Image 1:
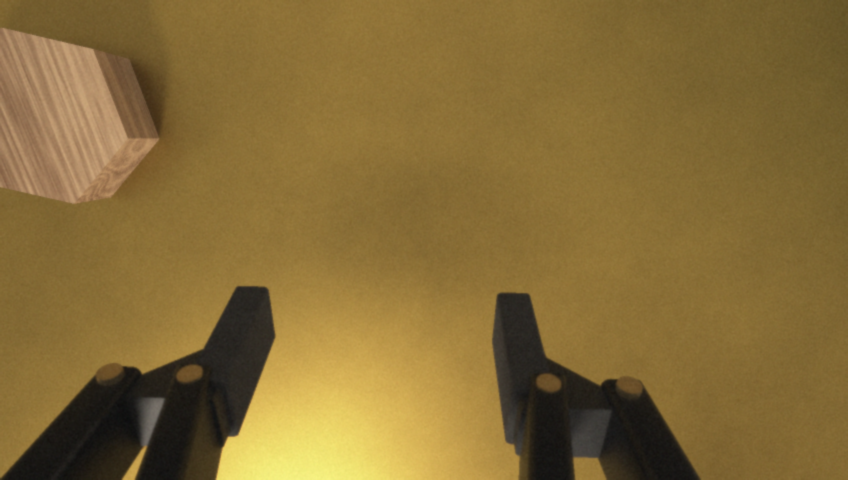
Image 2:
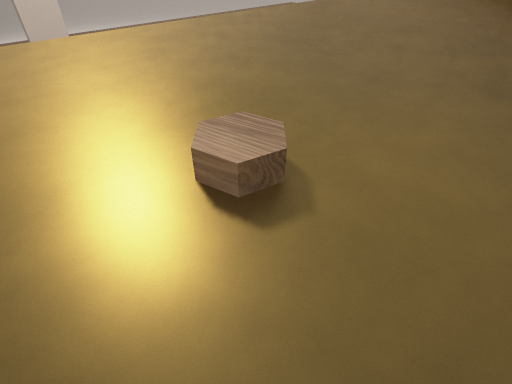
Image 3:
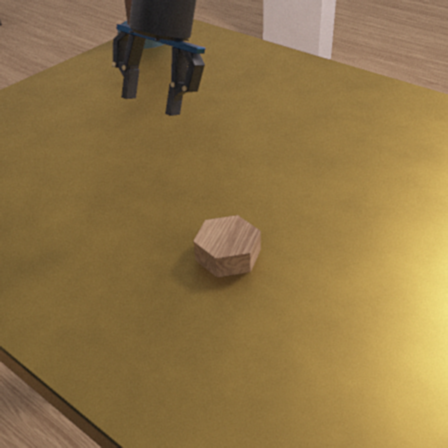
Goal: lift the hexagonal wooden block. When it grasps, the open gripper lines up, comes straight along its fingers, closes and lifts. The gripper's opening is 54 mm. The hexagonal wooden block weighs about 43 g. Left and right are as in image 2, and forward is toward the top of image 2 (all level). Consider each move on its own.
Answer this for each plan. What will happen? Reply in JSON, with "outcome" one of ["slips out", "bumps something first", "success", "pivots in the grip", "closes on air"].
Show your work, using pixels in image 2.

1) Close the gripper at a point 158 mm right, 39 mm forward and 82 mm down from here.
Open fingertips: (248, 166) and (311, 135)
Their height above the table: 22 mm
Way in: a finger hits the hexagonal wooden block at (229, 159).
Answer: {"outcome": "bumps something first"}

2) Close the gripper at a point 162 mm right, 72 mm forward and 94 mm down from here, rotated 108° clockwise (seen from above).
Open fingertips: (268, 124) and (304, 159)
Their height above the table: 9 mm
Way in: clear.
The fingers overlap it by 9 mm from their tips.
They meet a corner or a slope.
That's too steep for friction to hold.
Answer: {"outcome": "slips out"}
